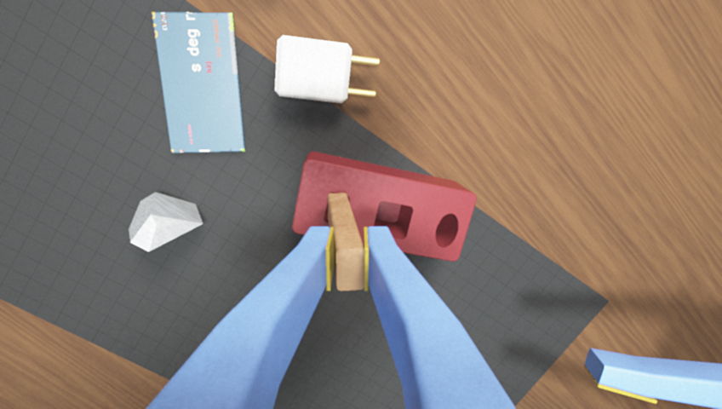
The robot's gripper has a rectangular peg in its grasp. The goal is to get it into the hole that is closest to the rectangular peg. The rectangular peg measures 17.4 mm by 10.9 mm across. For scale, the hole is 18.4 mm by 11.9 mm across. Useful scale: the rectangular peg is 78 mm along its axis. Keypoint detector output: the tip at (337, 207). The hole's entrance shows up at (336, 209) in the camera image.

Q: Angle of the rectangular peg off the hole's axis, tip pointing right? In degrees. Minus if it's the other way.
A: -2

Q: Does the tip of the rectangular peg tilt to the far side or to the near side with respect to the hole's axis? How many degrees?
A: Near side, 2 deg

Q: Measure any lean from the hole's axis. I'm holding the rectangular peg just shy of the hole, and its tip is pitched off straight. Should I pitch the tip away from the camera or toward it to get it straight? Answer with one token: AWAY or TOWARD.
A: AWAY

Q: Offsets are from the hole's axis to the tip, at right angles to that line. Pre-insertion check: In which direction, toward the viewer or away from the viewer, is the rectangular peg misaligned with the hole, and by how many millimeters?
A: Toward the viewer, 3.6 mm

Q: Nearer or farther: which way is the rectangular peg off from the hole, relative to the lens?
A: Nearer

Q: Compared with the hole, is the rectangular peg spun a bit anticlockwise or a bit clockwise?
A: anticlockwise

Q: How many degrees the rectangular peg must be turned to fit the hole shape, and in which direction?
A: 13° clockwise

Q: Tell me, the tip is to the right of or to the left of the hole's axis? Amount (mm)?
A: Right, 0.6 mm

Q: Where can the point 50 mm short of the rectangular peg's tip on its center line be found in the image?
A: (344, 241)

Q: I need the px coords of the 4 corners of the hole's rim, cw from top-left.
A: (329, 193), (349, 197), (343, 226), (324, 222)

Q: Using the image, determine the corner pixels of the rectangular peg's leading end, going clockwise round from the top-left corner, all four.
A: (327, 193), (347, 192), (347, 221), (328, 222)

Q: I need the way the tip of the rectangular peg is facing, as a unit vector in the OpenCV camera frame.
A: [-0.12, -0.29, 0.95]

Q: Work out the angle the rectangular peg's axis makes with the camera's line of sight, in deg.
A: 18 deg

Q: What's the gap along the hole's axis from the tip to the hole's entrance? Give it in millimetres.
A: 8.8 mm

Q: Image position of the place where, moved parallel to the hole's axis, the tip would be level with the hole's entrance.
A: (337, 203)

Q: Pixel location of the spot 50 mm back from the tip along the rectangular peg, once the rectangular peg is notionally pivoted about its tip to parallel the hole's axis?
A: (339, 237)

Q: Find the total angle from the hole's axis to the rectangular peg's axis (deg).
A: 3 deg
